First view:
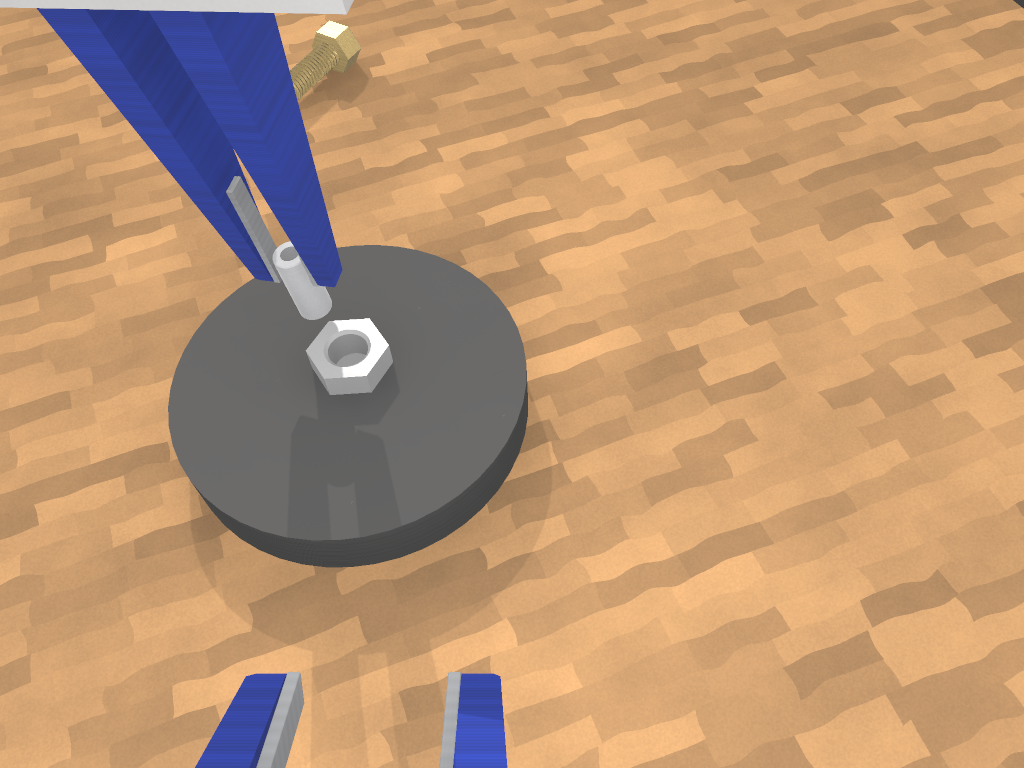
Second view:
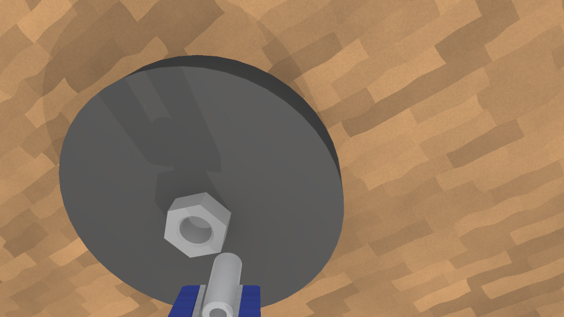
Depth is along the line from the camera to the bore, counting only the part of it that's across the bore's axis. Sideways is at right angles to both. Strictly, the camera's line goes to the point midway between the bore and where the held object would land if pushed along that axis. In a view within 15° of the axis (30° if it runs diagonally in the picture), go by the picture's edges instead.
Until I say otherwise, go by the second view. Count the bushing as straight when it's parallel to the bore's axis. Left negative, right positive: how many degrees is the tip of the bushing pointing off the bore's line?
-4°

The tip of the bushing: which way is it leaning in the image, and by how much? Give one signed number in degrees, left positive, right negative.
4°

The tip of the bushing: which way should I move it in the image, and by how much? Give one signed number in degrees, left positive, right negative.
-4°

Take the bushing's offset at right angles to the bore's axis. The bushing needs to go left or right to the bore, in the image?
Left

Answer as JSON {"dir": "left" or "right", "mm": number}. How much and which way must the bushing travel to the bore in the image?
{"dir": "left", "mm": 16.7}

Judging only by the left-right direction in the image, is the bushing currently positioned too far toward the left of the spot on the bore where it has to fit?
No

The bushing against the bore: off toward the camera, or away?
away

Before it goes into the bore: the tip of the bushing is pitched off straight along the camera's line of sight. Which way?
Away from the lens
